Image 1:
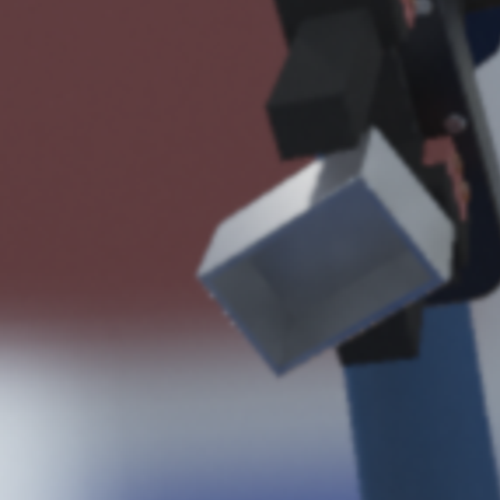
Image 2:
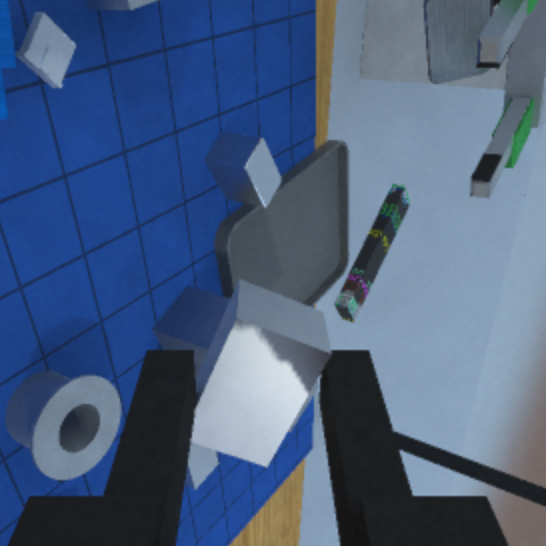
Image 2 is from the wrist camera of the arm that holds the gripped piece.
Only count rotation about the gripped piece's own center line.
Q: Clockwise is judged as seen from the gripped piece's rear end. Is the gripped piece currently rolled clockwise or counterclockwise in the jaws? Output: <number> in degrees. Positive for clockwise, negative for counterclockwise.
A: +23
